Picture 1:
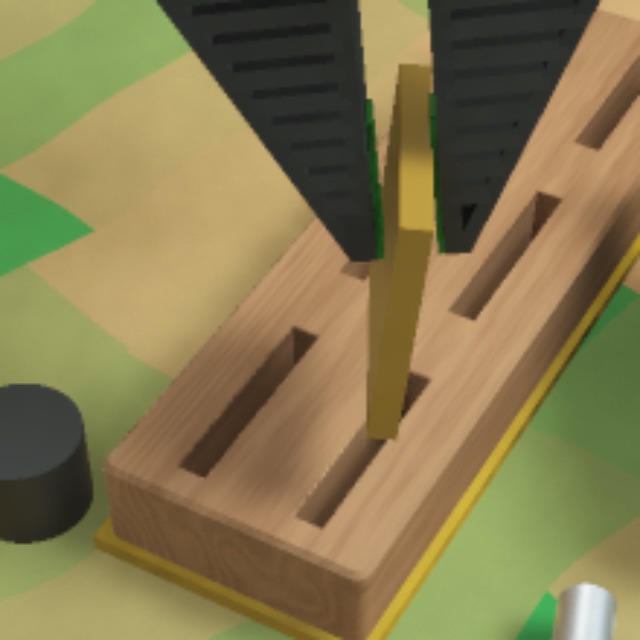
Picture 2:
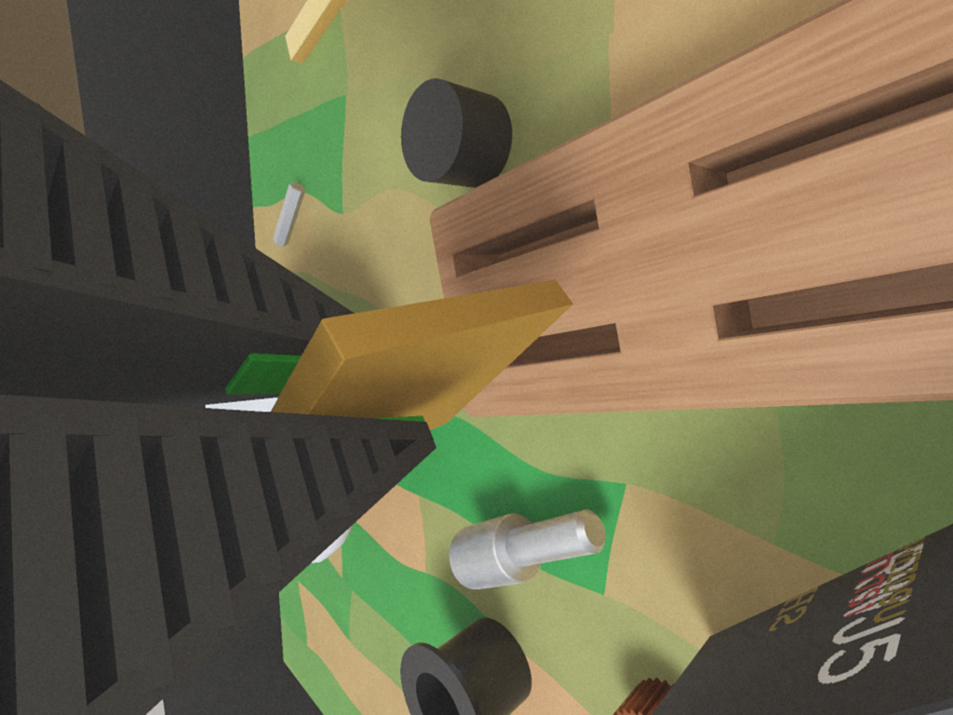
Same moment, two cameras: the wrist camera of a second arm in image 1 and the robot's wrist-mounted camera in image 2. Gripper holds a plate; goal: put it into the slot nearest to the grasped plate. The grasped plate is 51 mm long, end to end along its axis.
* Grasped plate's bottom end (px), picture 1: (382, 353)
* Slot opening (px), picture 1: (364, 444)
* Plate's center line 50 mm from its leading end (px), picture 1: (415, 145)
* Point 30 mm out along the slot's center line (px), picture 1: (369, 338)
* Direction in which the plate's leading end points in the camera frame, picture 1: [-0.05, 0.62, 0.79]
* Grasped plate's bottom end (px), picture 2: (494, 360)
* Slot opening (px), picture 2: (534, 350)
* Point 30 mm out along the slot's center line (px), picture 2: (446, 369)
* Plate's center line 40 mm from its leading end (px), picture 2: (337, 411)
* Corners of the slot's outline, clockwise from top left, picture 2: (468, 349), (614, 323), (619, 352), (472, 371)
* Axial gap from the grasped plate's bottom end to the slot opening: 20.9 mm
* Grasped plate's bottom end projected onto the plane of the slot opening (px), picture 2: (552, 347)
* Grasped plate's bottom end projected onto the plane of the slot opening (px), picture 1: (378, 426)
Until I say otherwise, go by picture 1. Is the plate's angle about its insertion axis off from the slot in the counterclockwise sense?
Yes.
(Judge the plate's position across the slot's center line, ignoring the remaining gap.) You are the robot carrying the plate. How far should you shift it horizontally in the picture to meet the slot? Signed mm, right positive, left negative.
-2.7 mm
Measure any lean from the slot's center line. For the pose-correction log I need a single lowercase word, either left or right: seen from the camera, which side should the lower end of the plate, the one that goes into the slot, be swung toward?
right
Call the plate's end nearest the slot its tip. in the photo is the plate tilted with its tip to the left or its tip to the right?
left
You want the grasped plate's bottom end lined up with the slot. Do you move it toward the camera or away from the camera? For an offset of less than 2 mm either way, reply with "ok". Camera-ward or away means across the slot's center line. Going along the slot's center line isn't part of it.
Toward
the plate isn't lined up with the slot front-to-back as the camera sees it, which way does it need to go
forward, toward the camera
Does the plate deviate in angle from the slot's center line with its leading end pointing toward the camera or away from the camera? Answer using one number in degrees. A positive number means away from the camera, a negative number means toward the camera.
-1
